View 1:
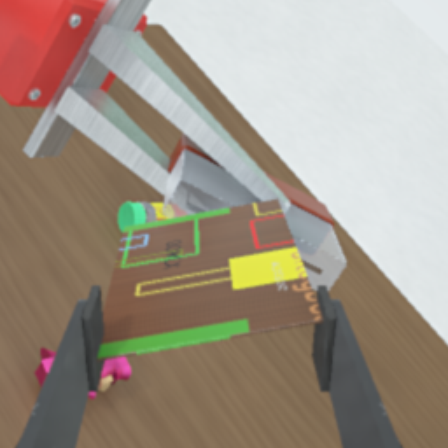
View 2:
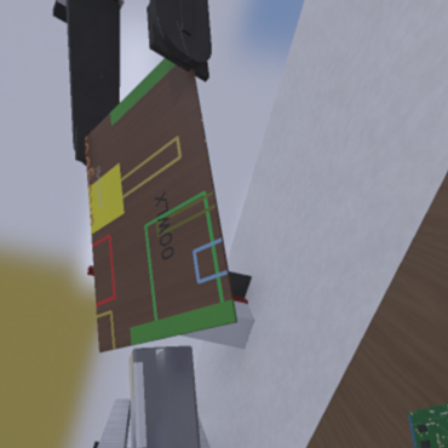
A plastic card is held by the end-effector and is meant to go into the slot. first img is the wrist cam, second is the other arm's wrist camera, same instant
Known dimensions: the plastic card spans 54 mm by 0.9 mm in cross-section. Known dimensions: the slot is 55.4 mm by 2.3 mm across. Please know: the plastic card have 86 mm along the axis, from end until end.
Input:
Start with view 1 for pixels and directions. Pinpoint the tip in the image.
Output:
[201, 213]

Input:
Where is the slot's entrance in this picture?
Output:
[256, 239]

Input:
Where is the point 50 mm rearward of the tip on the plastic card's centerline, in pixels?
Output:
[203, 274]

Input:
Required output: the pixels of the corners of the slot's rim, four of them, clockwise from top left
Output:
[189, 202], [322, 269], [319, 274], [186, 208]

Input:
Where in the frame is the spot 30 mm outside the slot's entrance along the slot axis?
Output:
[262, 279]

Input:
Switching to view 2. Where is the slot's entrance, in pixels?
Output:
[150, 356]

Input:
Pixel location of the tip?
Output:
[155, 340]

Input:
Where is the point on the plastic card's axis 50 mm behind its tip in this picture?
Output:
[138, 186]

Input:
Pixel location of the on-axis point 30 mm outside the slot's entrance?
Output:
[146, 274]

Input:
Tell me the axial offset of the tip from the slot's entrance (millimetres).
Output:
3 mm

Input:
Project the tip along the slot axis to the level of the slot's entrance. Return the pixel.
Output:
[156, 350]

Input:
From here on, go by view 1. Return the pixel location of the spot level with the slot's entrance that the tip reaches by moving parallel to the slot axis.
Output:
[201, 210]

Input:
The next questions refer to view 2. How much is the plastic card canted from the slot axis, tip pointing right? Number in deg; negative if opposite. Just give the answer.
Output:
3

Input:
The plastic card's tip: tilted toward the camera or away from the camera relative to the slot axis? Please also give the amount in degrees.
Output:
0°

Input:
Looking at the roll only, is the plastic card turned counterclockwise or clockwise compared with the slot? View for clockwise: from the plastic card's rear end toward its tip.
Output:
Counterclockwise

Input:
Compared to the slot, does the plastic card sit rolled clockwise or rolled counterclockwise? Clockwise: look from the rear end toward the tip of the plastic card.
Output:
Counterclockwise

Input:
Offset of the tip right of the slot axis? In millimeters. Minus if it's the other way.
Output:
2

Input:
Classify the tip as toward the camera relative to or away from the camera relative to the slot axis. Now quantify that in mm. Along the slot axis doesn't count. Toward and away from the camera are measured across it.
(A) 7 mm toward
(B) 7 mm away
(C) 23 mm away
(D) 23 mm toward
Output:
D

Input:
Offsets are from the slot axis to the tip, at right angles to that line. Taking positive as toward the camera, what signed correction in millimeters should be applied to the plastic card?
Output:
-23 mm

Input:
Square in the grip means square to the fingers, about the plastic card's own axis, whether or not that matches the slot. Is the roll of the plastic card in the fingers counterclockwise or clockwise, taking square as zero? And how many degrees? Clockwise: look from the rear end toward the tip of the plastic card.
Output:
Counterclockwise, 11°

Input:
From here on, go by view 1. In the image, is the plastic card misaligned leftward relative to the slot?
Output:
Yes
